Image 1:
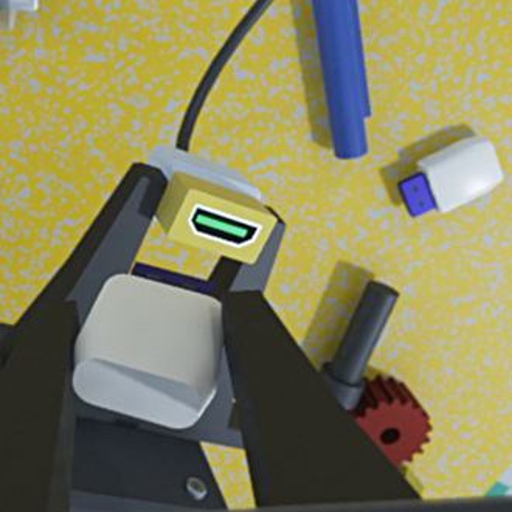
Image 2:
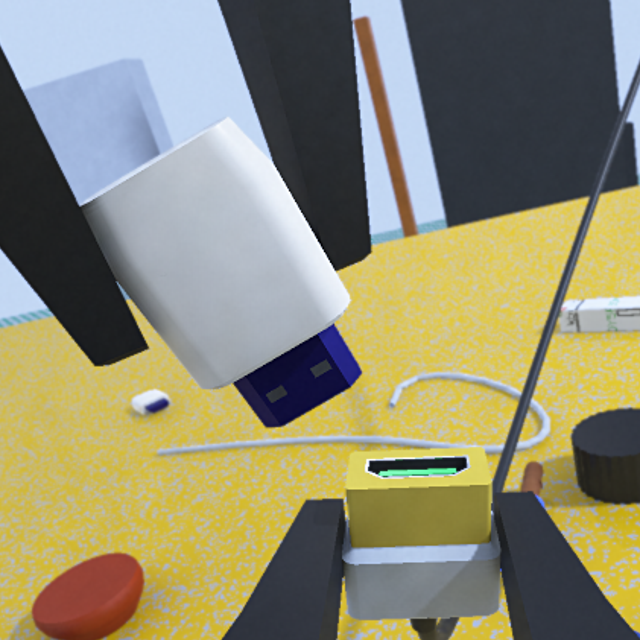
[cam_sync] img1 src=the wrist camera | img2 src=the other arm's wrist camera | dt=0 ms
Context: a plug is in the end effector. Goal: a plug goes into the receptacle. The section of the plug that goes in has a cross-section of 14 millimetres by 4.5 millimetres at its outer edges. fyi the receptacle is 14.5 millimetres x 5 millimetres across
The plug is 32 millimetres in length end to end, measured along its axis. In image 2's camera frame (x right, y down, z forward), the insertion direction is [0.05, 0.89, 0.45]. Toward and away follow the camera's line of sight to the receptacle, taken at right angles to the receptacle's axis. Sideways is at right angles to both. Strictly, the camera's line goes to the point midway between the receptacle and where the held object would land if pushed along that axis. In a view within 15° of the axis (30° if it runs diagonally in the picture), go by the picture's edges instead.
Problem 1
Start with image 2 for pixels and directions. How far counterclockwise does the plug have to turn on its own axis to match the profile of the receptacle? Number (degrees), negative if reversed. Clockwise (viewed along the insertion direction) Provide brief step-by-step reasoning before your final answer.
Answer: Across its tip, its midline runs from (266, 428) to (362, 372)
Matched to the receptacle, that would run from (267, 421) to (363, 378)
So it's rolled about 13° counterclockwise
=> -13
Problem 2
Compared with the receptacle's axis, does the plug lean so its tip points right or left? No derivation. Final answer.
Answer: Right
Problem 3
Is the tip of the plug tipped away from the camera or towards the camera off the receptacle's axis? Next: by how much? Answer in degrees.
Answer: Away, 6°
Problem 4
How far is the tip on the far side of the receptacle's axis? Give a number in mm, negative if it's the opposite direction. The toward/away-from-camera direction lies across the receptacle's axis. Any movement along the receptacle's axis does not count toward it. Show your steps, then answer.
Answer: Image 2: tip at (314, 400), receptacle at (417, 467)
Image 1: tip at (172, 281), receptacle at (223, 227)
Let g be the gap along the axis, d the offset away from image 2's camera, and s the offset to the right in image 2
s ≈ -13.2 mm
In image 2 it looks 8.9 mm out along the axis: 0.86 g + 0.5 d + 0.04 s = 8.9
In image 1 it looks -12.8 mm across the axis (right is positive): 0.84 d + 0.55 s = -12.8
Solving: g = 14.8 mm, d = -6.6 mm
=> -6.6
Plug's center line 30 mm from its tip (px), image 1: (139, 384)
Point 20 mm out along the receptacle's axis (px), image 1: (263, 277)
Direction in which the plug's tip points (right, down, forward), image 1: [0.20, -0.38, 0.90]
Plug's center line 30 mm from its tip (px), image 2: (166, 179)
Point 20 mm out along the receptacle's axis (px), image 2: (412, 336)
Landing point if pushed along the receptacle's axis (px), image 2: (325, 499)
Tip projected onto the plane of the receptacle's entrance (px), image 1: (150, 243)
